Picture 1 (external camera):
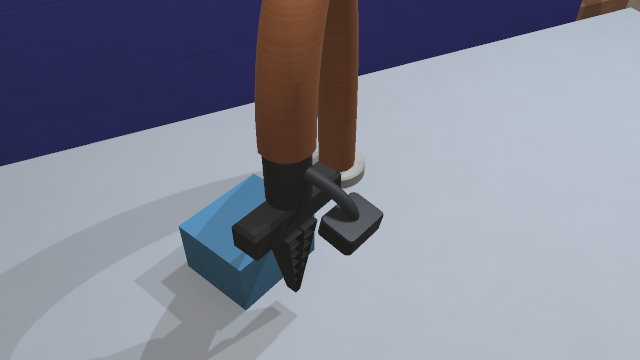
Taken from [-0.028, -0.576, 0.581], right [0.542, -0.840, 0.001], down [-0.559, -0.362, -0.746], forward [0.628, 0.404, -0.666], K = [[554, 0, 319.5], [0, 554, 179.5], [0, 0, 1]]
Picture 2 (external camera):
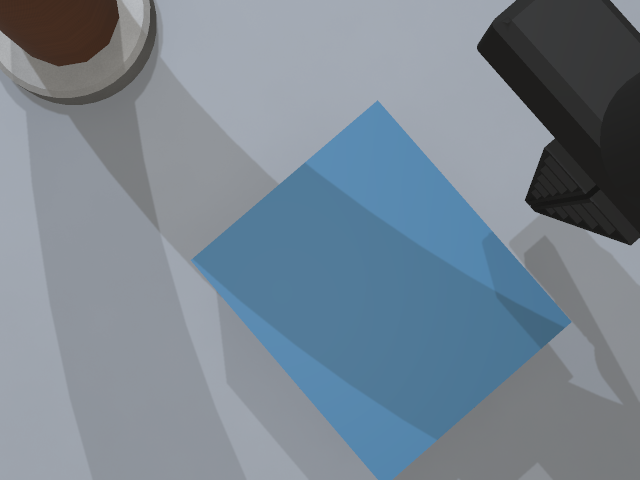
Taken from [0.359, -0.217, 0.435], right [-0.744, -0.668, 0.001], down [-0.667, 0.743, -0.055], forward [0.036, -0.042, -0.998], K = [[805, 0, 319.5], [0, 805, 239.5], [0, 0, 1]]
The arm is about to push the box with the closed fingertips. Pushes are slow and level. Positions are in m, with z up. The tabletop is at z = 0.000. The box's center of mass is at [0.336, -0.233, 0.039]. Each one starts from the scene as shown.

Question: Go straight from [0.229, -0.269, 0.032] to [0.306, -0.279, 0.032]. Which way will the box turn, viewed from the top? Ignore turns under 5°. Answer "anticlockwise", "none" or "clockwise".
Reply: anticlockwise

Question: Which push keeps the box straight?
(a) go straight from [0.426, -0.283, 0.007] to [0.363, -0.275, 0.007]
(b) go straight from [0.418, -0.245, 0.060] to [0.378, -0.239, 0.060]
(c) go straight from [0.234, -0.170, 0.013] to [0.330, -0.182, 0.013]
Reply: (b)

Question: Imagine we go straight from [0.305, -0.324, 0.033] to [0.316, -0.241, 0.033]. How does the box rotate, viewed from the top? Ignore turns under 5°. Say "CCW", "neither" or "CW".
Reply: CW

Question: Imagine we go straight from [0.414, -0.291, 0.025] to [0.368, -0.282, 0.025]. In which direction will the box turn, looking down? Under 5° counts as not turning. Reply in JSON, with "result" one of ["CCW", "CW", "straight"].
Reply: {"result": "CW"}

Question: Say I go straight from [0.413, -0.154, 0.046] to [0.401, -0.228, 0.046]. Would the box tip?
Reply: No
